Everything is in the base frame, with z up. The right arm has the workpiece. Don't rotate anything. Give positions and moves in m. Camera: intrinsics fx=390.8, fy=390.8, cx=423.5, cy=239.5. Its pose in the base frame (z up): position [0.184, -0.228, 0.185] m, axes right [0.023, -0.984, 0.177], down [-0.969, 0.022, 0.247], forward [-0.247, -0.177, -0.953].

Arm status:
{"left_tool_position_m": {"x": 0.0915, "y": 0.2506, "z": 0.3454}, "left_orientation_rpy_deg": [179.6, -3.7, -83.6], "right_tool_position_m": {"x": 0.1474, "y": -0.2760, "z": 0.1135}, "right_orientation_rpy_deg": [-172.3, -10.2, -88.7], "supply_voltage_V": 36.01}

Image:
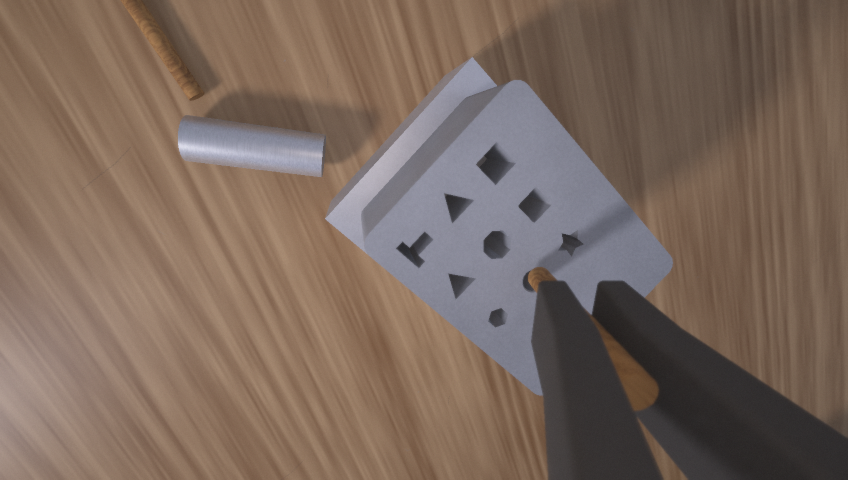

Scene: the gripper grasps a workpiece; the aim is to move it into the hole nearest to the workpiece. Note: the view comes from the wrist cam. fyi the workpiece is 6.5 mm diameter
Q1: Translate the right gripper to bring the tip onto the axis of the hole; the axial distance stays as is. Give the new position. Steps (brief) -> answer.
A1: Now at {"x": 0.1474, "y": -0.2760, "z": 0.1135}
Move by {"x": -0.0021, "y": -0.0001, "z": 0.0000}
x: 0.1474 - 0.0021 = 0.1453
y: -0.2760 - 0.0001 = -0.2761
z: 0.1135 + 0.0000 = 0.1135
So: {"x": 0.1453, "y": -0.2761, "z": 0.1135}
